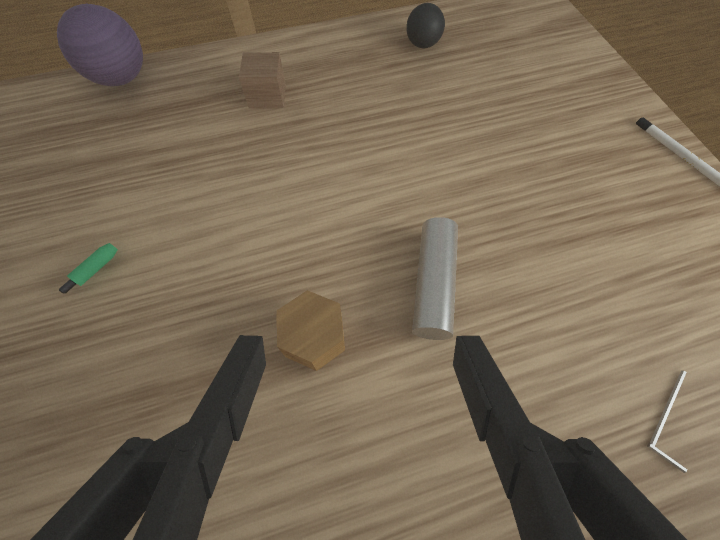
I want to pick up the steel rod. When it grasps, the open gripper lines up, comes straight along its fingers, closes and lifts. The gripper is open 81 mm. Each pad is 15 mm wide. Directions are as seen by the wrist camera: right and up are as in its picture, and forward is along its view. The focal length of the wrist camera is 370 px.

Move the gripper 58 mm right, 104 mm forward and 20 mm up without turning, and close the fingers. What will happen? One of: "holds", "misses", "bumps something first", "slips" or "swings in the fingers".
holds
